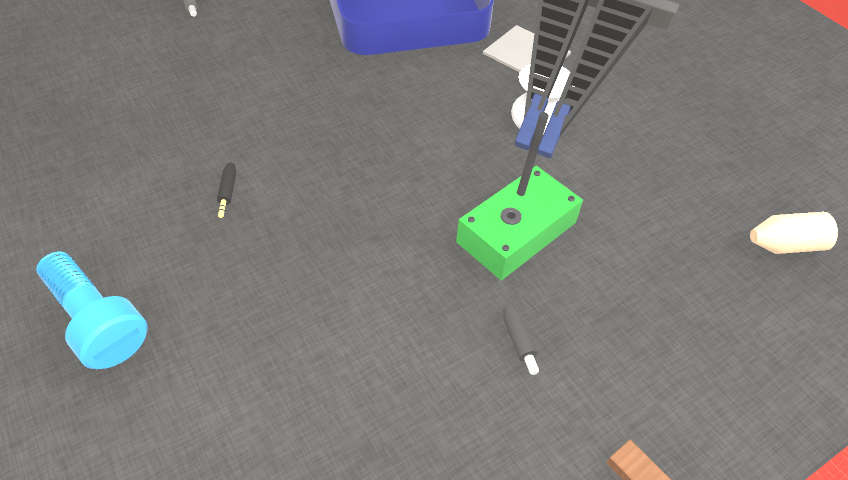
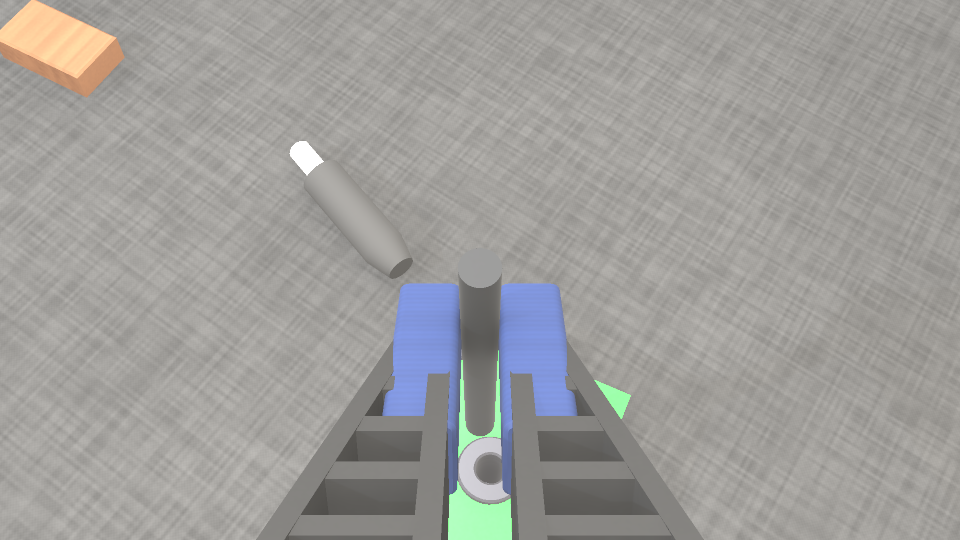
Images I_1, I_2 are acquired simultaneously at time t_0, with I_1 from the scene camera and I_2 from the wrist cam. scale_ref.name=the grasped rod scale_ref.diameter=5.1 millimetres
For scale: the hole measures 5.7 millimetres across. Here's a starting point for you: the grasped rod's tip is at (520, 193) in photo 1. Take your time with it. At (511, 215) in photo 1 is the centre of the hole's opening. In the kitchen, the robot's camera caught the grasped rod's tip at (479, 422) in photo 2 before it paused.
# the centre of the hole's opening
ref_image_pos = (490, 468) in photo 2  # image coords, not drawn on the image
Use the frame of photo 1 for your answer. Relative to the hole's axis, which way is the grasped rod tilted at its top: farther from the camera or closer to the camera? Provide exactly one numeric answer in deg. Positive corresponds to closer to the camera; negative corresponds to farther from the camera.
-2
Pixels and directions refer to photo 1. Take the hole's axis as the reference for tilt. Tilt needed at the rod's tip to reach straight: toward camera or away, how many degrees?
Away, 2°
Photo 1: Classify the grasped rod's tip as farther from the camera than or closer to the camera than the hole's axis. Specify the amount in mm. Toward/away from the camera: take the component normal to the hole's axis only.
closer, 1.8 mm
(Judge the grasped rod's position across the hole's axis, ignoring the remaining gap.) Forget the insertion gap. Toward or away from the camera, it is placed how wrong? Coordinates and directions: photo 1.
Too much toward the camera
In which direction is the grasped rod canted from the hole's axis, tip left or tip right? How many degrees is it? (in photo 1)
left, 3 degrees
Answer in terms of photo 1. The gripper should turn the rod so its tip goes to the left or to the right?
So the tip goes to the right.
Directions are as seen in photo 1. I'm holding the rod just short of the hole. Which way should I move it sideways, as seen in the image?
Left.
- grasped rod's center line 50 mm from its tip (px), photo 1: (539, 130)
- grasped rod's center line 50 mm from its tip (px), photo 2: (479, 305)
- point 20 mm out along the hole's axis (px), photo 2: (497, 435)
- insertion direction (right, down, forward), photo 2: [-0.05, 0.47, 0.88]
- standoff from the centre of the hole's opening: 23.1 mm
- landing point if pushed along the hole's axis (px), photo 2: (474, 461)
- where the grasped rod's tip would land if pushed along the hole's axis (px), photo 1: (515, 218)
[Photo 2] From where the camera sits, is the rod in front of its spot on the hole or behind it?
behind
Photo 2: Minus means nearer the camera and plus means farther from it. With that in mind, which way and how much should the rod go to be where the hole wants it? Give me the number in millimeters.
-0.7 mm
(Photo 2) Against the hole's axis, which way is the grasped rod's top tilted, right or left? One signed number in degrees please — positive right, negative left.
-2
